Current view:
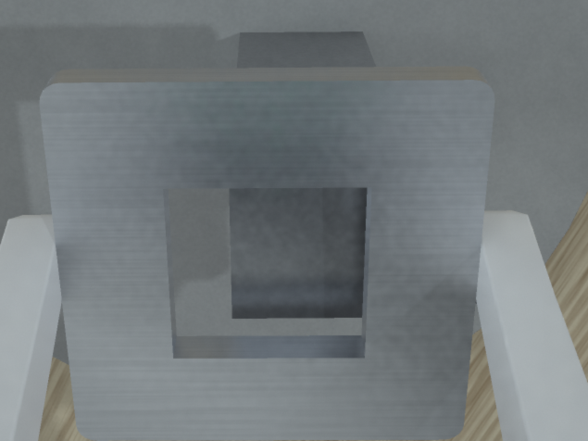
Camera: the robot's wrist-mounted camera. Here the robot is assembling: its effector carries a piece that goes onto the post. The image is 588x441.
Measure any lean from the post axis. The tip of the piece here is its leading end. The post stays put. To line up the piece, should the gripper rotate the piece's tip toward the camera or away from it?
Rotate the tip 3° away from the camera.
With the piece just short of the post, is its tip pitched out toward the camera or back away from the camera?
Out toward the camera
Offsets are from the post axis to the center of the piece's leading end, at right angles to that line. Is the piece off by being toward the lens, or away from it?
Toward the lens, 0.8 mm.
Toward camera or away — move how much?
0.8 mm away from the camera.
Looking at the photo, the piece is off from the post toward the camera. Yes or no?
Yes
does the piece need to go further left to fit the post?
no
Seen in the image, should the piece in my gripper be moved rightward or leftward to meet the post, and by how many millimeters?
Rightward, 6.7 mm
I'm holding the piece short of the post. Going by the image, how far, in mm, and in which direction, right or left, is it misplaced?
6.7 mm, left
